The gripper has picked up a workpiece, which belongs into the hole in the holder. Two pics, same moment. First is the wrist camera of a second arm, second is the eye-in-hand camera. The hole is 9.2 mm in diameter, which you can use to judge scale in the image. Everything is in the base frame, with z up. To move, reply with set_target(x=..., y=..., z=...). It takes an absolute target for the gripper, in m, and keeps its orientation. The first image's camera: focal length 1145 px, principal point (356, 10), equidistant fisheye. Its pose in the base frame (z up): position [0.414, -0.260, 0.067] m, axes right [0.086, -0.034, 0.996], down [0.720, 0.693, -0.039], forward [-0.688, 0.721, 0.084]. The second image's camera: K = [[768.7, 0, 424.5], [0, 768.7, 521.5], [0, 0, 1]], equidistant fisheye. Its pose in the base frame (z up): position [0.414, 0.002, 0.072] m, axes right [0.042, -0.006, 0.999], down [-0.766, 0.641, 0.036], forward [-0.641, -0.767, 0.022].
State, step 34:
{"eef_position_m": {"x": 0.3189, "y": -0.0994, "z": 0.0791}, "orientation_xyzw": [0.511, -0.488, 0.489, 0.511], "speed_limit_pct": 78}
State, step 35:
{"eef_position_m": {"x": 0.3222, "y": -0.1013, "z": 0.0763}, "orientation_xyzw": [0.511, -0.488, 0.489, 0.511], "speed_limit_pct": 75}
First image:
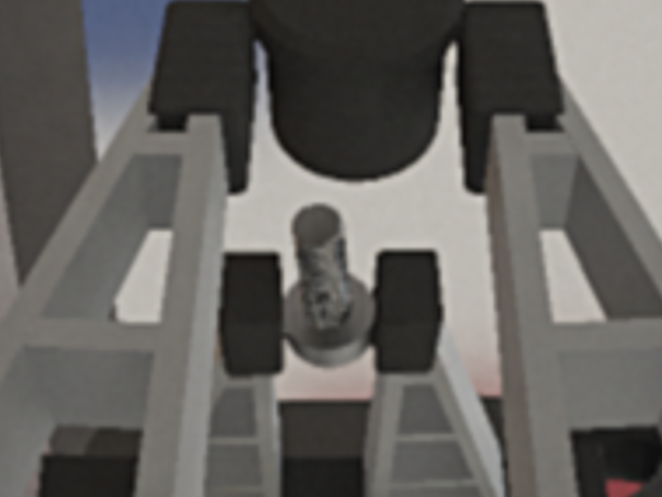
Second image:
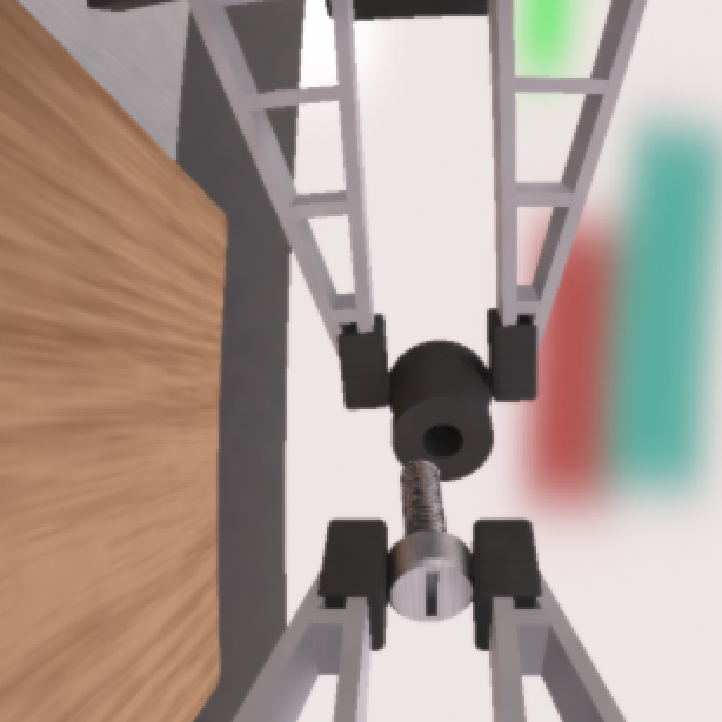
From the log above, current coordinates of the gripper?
{"x": 0.3222, "y": -0.1013, "z": 0.0763}

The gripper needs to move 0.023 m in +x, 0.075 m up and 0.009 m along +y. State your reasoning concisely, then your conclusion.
Now at {"x": 0.3222, "y": -0.1013, "z": 0.0763}
Move by {"x": 0.0230, "y": 0.0090, "z": 0.0750}
x: 0.3222 + 0.0230 = 0.3452
y: -0.1013 + 0.0090 = -0.0923
z: 0.0763 + 0.0750 = 0.1513
Final answer: set_target(x=0.3452, y=-0.0923, z=0.1513)

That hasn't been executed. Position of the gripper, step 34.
{"x": 0.3189, "y": -0.0994, "z": 0.0791}

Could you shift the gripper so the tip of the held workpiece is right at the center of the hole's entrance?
set_target(x=0.3176, y=-0.1207, z=0.0815)
